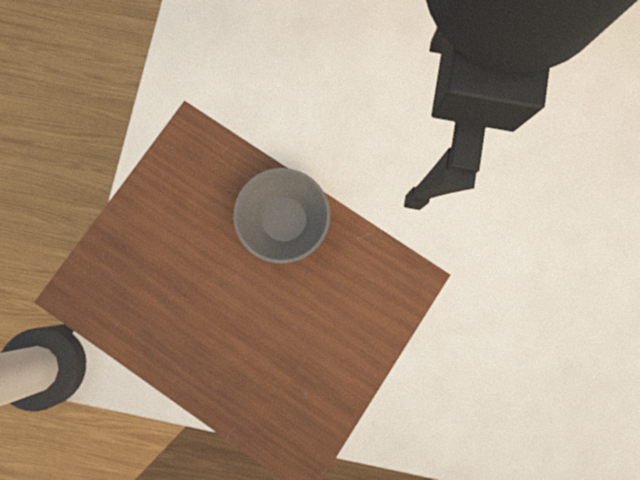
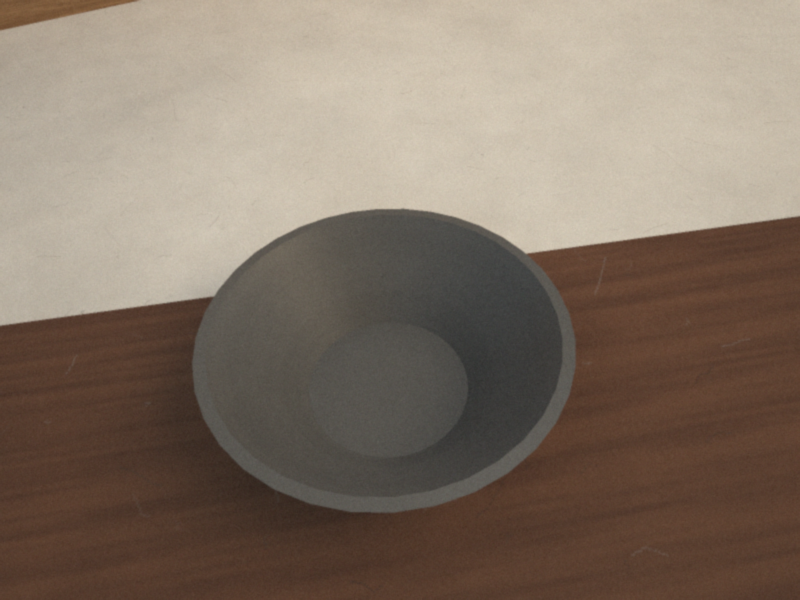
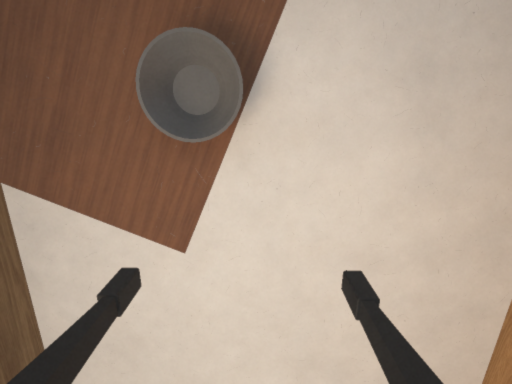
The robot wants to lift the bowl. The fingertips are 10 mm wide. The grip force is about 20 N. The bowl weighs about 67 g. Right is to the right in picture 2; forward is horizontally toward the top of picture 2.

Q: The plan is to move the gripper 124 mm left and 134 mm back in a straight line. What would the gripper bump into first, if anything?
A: Nothing
